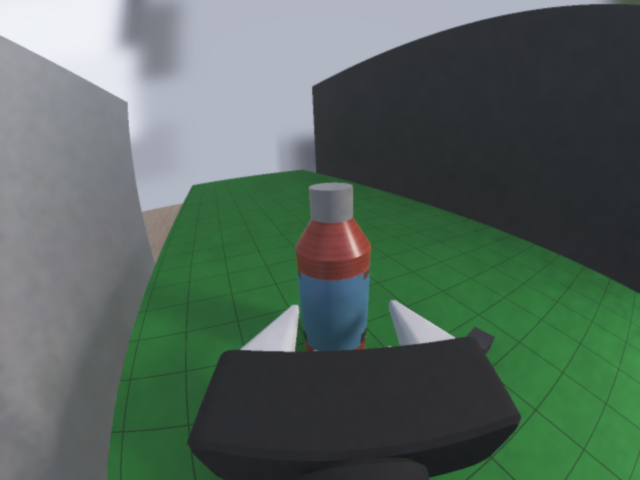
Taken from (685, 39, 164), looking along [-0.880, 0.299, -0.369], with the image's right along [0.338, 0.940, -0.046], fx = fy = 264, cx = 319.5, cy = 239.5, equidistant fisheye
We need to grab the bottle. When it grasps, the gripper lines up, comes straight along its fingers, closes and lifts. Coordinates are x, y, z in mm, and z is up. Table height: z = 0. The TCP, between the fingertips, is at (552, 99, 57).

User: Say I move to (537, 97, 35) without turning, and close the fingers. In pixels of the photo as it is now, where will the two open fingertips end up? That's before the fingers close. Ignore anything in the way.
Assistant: (292, 320) and (373, 317)

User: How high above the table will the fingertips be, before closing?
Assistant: 35 mm

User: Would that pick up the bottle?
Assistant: Yes.

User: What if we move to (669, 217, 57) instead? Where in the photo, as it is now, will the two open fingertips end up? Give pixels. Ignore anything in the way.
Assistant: (545, 349) and (596, 328)

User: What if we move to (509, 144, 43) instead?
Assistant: (335, 282) and (402, 278)
